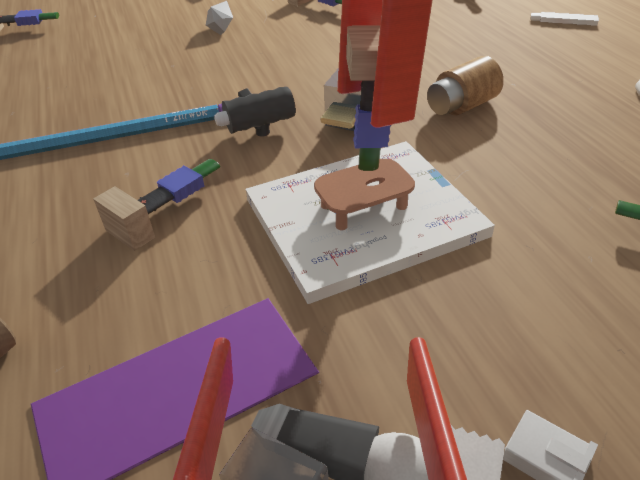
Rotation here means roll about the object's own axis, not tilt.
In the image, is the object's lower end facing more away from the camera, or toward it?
away
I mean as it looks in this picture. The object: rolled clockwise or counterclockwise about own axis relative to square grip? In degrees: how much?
clockwise, 21 degrees
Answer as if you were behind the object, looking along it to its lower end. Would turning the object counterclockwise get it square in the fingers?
yes
